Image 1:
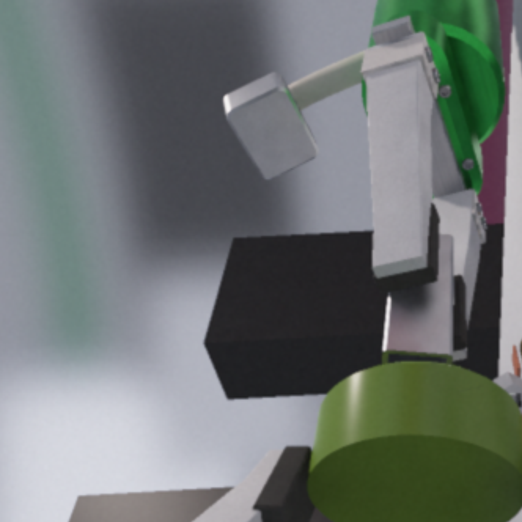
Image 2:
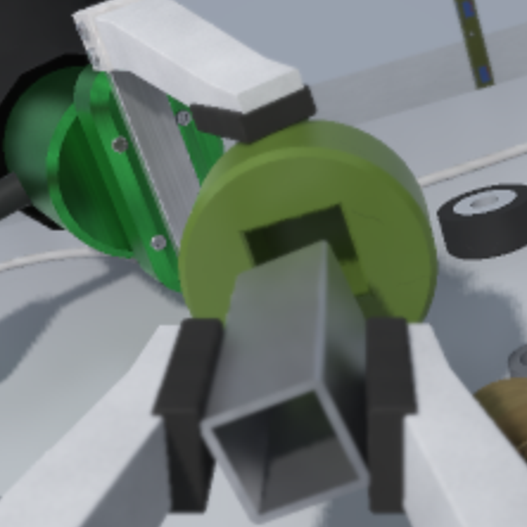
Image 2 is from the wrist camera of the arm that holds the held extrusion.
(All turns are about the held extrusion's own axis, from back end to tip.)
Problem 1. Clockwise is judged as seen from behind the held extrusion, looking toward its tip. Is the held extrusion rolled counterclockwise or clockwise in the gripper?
counterclockwise
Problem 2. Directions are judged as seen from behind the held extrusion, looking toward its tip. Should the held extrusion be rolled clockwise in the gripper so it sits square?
yes
